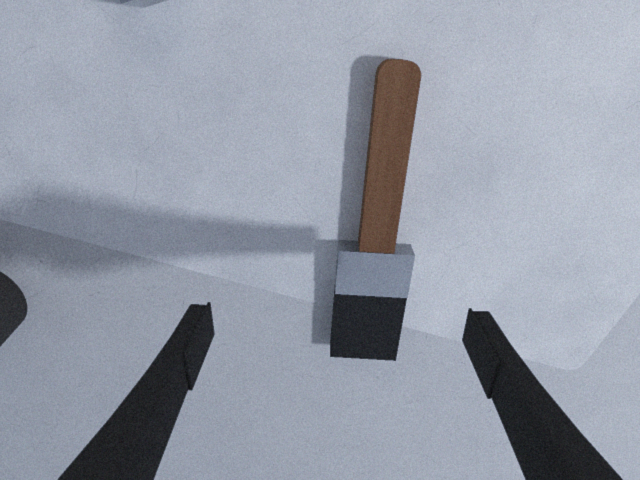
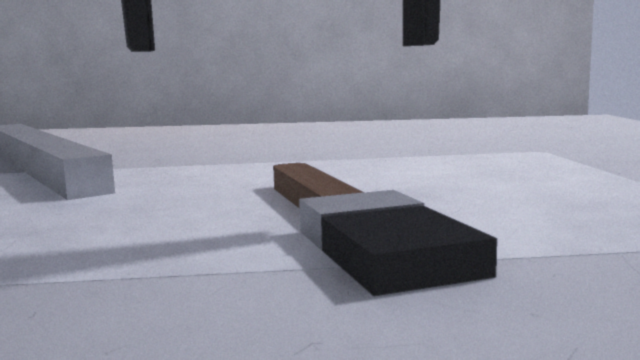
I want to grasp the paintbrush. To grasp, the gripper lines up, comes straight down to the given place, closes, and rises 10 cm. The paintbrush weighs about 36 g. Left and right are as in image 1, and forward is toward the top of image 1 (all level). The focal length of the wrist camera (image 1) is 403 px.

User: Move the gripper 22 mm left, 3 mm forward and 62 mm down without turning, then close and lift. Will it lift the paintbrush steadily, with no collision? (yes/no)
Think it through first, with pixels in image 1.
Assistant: Open fingertips: [202, 239] and [388, 242]
Their height above the table: 6 mm
Way in: a finger hits the paintbrush at [388, 261].
Answer: no

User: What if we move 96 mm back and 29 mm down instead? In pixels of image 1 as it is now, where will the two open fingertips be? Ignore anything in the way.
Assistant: [246, 426] and [421, 431]
